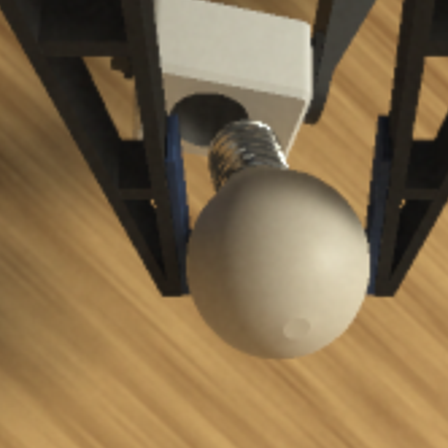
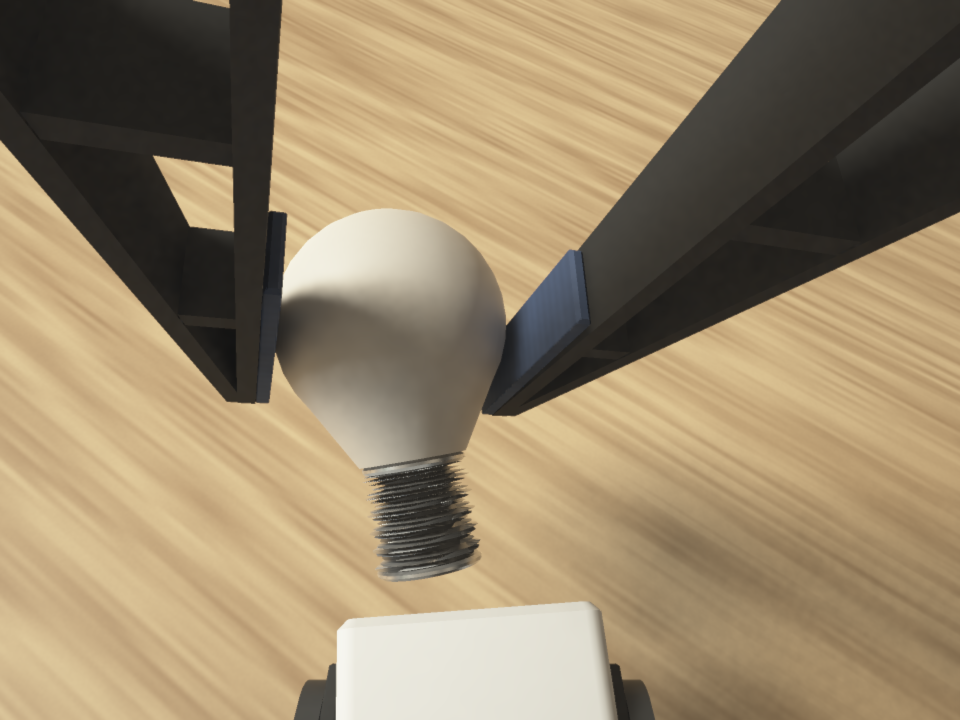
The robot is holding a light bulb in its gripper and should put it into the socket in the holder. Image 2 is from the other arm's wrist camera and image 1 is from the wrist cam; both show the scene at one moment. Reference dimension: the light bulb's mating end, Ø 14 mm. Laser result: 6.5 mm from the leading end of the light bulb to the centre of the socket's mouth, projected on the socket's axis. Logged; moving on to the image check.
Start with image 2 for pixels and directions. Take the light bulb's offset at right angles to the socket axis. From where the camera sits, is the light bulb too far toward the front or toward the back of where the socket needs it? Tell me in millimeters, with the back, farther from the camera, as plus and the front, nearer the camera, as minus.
-1.3 mm

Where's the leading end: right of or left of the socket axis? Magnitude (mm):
left, 6.2 mm

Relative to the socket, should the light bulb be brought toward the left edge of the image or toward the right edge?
It should be brought toward the right edge.

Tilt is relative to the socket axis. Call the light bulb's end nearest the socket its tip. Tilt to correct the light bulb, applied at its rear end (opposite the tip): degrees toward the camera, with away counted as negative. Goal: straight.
-20°

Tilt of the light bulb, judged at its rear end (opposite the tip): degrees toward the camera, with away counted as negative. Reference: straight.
20°

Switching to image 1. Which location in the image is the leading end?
[243, 152]

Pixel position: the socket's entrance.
[209, 121]

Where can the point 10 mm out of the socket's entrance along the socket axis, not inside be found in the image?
[208, 167]

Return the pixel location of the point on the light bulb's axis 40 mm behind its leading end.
[288, 299]

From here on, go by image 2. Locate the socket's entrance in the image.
[482, 619]

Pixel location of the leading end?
[430, 568]

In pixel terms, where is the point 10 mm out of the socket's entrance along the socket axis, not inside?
[476, 539]

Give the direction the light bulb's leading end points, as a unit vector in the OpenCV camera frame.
[0.17, 0.98, -0.11]

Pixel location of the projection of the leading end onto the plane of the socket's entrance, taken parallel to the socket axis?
[433, 622]

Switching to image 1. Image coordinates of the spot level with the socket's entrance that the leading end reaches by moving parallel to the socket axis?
[243, 122]
